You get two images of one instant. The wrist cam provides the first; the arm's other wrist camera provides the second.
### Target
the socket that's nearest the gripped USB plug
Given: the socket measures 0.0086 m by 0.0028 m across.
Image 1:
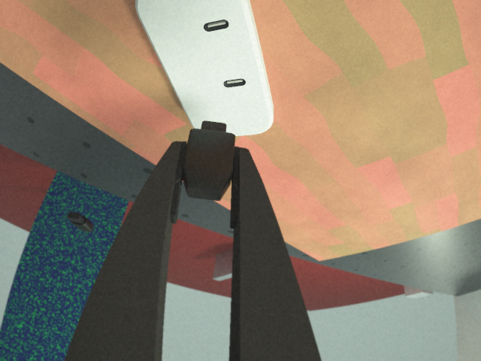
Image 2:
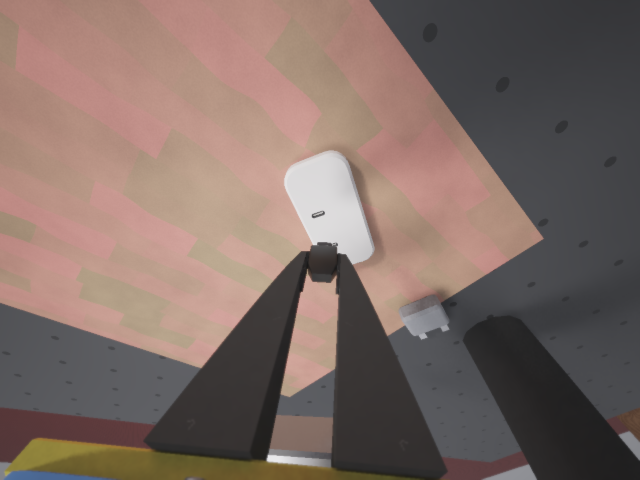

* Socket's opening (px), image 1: [234, 83]
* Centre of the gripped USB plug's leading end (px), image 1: [214, 123]
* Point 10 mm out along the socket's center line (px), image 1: [231, 97]
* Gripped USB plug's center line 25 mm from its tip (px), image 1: [205, 186]
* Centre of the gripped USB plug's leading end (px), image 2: [324, 243]
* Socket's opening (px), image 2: [318, 214]
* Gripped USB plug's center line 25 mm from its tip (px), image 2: [321, 274]
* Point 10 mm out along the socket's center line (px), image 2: [318, 222]
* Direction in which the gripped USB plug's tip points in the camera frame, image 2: [0.03, -0.59, 0.81]
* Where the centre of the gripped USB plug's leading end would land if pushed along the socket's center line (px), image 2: [323, 219]
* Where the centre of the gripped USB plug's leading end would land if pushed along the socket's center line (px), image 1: [227, 75]
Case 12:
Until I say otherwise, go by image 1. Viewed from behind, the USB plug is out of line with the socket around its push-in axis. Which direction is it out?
Clockwise
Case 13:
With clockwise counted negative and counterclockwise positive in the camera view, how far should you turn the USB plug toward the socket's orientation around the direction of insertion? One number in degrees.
+22°
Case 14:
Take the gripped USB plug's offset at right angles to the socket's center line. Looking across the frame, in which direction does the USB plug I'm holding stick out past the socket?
To the left.
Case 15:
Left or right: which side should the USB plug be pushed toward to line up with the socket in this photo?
right
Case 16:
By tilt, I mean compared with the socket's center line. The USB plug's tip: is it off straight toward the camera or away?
Away, by 2°.
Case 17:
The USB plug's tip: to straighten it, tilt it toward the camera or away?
Toward, by 2°.
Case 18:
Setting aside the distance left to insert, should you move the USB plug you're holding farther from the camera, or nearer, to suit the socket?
Farther
